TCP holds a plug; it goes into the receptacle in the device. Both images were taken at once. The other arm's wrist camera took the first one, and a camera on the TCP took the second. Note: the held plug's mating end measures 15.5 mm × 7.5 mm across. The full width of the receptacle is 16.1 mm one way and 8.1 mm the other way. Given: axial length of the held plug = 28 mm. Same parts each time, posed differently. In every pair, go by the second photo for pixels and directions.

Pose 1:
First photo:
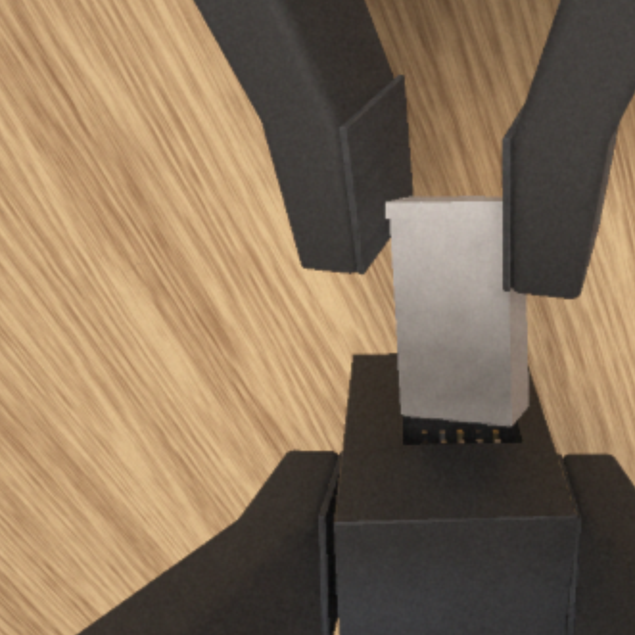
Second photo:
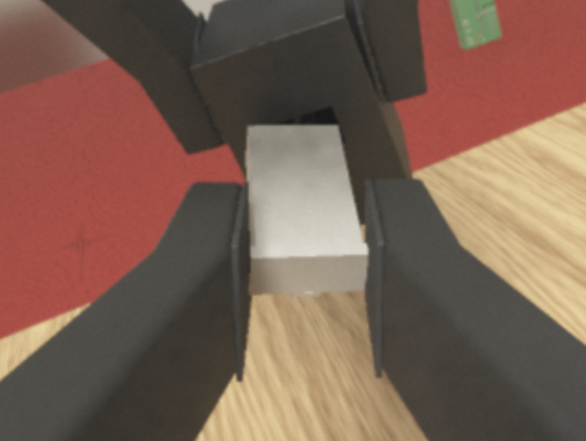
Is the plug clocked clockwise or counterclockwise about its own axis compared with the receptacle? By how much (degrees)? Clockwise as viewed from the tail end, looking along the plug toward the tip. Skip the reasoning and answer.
Clockwise, 25°
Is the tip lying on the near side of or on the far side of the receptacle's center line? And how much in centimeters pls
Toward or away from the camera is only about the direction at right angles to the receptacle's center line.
Near side, 0.14 cm
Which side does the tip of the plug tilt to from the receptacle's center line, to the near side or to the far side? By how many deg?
Near side, 10°
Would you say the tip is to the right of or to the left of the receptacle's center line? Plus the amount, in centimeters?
Left, 0.10 cm
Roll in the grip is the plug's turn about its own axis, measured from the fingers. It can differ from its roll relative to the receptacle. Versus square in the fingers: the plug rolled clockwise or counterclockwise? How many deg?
Clockwise, 6°
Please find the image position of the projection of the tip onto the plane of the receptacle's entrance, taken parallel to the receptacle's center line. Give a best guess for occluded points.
(292, 130)

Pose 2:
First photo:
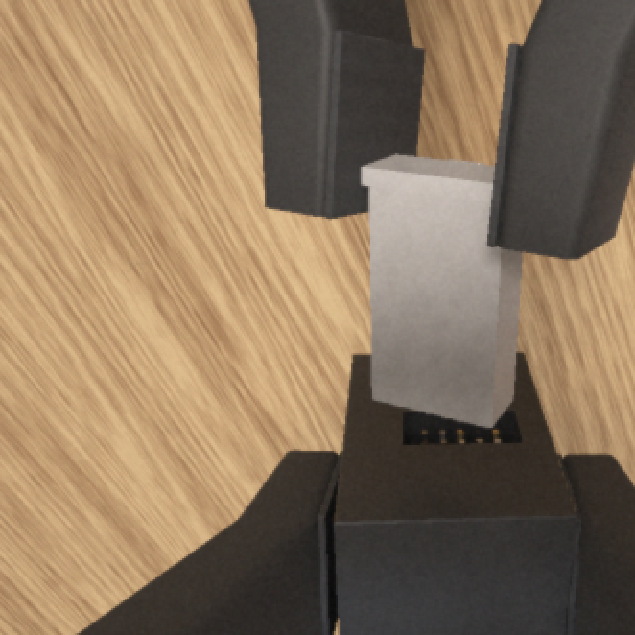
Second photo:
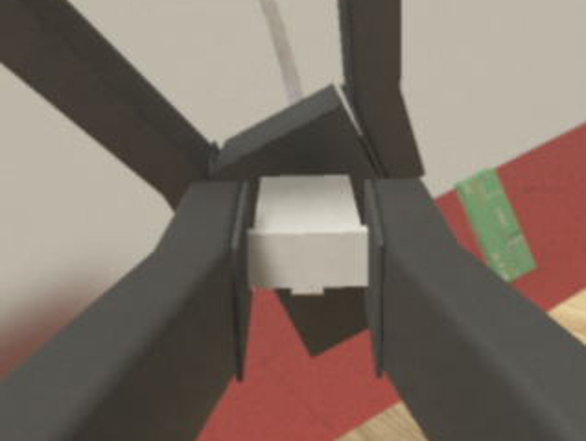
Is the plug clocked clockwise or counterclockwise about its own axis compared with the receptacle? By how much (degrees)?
Clockwise, 27°
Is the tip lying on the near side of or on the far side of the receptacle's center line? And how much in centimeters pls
Near side, 0.98 cm
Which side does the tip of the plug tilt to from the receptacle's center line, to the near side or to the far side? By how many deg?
Near side, 2°
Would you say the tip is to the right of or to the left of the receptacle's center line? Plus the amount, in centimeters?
Left, 0.13 cm
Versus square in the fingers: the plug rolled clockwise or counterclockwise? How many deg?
0°
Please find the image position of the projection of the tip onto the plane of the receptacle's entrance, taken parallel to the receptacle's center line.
(305, 181)

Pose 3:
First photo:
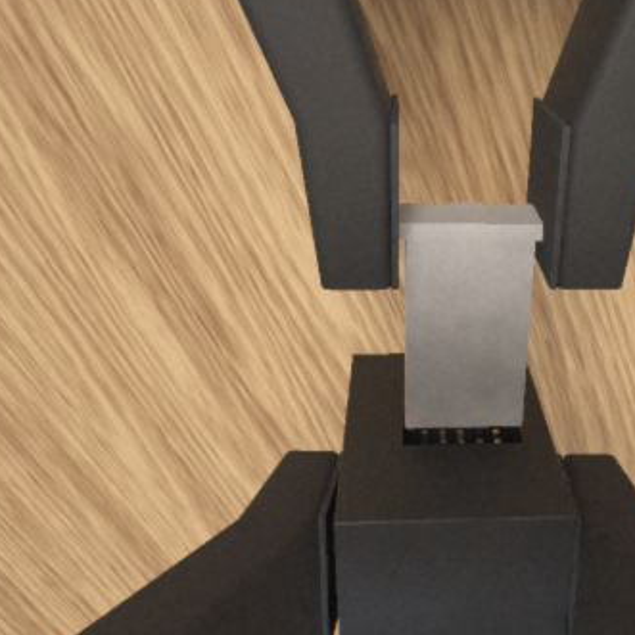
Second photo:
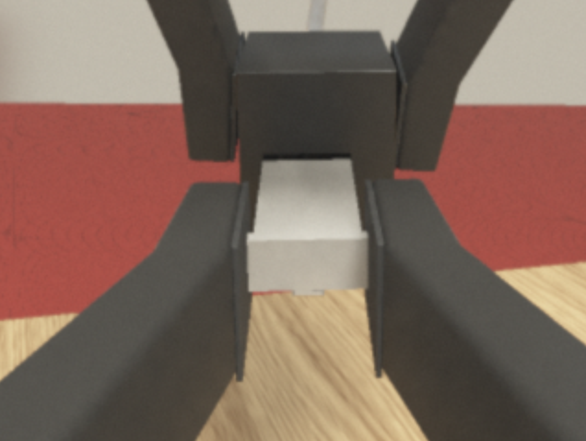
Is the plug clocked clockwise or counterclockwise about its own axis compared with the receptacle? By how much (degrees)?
0°
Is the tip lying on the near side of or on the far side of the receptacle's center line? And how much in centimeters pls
0.00 cm
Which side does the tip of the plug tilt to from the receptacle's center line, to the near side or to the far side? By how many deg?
0°
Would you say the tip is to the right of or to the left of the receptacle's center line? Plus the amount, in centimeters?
0.00 cm
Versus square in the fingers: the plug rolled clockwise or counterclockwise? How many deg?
0°
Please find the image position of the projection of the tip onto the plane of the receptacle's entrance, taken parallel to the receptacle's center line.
(306, 174)
